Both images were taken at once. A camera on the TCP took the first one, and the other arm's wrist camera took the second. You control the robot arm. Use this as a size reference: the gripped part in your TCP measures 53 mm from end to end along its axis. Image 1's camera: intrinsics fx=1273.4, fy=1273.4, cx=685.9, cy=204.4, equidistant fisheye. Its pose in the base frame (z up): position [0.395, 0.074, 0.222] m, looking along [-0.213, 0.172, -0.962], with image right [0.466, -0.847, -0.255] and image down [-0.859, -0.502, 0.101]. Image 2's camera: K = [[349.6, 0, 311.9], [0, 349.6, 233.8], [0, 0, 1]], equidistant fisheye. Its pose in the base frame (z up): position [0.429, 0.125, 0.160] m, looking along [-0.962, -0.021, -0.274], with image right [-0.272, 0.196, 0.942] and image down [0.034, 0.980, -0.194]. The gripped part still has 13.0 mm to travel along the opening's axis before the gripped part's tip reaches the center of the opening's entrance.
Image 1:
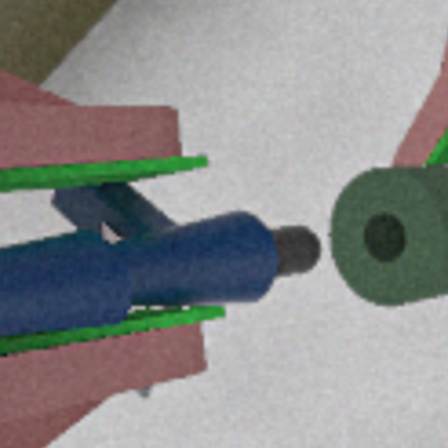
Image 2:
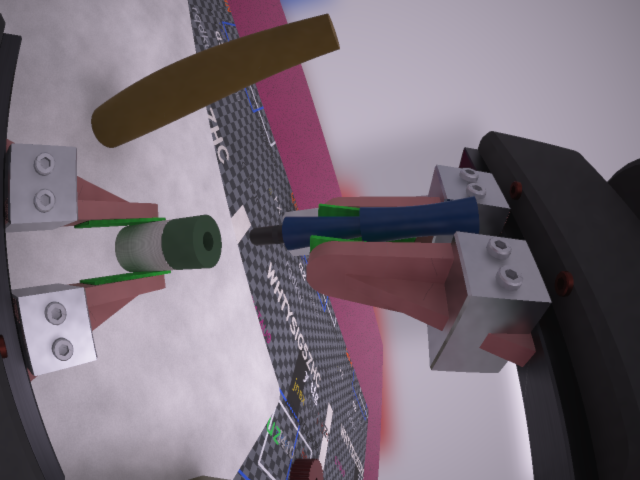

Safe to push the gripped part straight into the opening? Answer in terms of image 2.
Yes. It's lined up and straight, so push it straight in.
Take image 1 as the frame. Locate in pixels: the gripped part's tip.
[306, 248]
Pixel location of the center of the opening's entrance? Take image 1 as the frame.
[384, 237]
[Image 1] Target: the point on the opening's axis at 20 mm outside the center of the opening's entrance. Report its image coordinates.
[258, 255]
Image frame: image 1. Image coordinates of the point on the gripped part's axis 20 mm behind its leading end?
[155, 269]
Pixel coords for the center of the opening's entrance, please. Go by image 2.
[208, 241]
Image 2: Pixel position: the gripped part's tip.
[252, 237]
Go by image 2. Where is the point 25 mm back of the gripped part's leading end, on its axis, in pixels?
[354, 227]
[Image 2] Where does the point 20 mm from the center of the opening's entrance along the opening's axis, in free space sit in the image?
[279, 234]
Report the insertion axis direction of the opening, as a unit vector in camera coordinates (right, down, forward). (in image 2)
[-0.96, 0.09, 0.27]
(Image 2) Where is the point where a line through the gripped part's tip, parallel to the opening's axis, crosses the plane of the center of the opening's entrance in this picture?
[208, 241]
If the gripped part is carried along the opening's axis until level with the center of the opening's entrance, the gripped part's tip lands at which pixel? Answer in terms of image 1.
[384, 237]
